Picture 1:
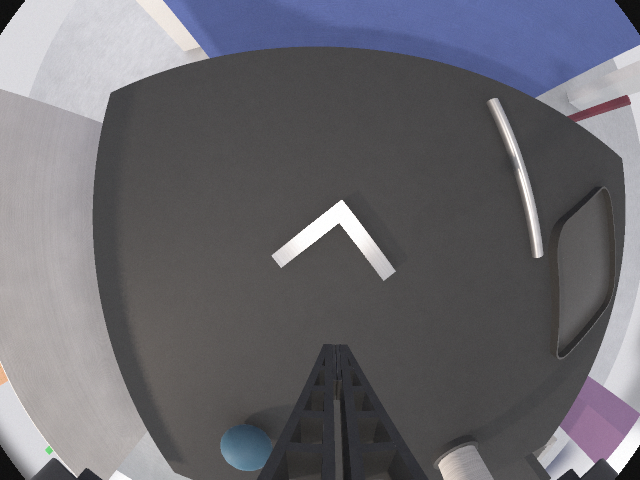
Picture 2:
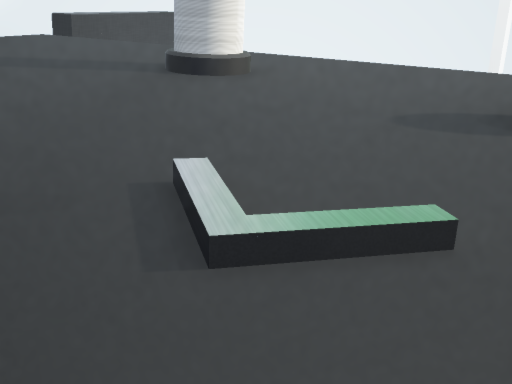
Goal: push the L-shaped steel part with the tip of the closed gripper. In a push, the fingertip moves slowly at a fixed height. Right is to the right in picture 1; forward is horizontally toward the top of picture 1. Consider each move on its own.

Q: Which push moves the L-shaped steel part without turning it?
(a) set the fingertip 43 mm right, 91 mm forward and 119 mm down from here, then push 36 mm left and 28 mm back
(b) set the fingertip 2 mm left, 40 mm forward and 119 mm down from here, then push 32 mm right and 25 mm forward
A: (b)

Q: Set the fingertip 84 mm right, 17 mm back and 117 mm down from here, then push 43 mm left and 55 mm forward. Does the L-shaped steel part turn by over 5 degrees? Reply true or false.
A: true

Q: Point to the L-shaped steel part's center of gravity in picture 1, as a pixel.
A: (337, 239)
